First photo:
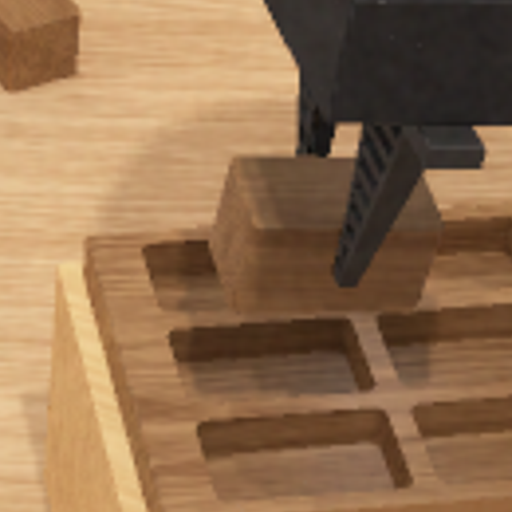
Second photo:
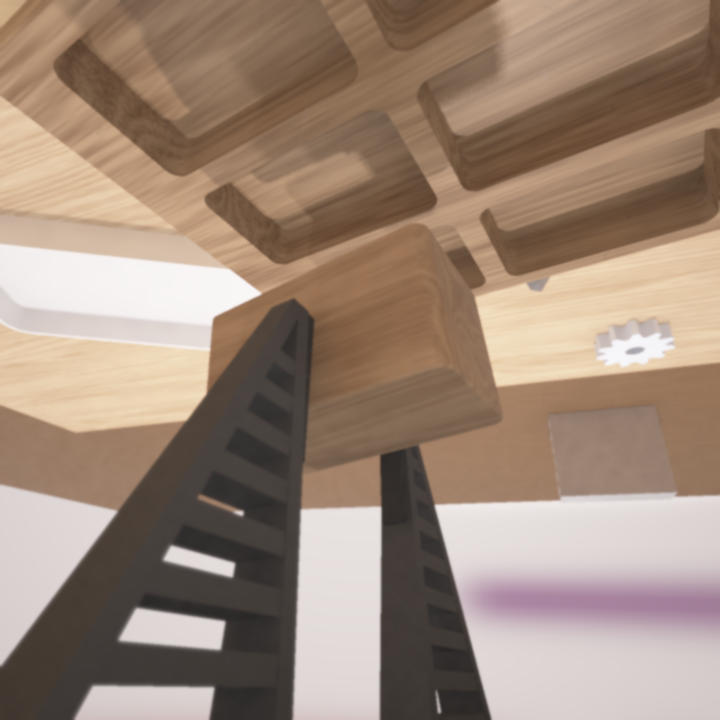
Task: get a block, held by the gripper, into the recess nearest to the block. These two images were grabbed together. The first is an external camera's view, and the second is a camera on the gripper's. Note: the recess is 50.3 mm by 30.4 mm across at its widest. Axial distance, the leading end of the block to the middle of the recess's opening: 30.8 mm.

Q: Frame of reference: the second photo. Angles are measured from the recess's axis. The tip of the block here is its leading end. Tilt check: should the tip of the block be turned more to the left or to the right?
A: right
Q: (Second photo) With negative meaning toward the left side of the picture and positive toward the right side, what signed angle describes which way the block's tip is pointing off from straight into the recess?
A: -6°
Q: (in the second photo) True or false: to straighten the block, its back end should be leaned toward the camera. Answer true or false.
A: false
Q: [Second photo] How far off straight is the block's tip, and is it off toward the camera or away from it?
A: 3°, away from the camera
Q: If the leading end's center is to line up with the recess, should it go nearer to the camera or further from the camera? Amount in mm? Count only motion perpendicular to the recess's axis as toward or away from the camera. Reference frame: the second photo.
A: further, 1.4 mm
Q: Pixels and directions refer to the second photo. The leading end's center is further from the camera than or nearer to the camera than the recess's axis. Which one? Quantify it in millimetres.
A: nearer, 1.4 mm
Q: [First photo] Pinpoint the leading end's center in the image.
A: [311, 276]
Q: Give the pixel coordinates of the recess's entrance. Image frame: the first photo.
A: [270, 359]
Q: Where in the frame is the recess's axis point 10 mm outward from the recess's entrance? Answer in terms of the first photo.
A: [274, 331]
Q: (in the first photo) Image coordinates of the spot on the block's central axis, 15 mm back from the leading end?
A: [325, 231]
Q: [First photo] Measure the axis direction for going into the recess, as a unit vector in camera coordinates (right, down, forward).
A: [0.04, 0.73, 0.69]
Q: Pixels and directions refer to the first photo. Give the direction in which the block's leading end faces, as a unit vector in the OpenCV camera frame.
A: [-0.08, 0.72, 0.69]
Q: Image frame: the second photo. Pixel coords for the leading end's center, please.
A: [343, 309]
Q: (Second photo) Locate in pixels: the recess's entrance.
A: [319, 201]
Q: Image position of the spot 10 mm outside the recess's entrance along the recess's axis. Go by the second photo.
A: [316, 234]
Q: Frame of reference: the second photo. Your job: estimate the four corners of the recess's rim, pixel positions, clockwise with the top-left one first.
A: [198, 198], [381, 103], [441, 205], [278, 267]
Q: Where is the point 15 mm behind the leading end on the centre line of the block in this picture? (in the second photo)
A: [348, 372]
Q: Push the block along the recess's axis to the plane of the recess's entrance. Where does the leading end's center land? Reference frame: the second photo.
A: [349, 200]
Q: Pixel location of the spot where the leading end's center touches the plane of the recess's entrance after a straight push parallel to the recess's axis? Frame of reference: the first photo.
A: [297, 365]
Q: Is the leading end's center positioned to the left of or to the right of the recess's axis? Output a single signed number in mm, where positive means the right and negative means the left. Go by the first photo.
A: +7.2
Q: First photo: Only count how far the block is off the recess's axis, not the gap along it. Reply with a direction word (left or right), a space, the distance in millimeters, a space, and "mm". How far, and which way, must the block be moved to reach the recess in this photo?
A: left 7.2 mm
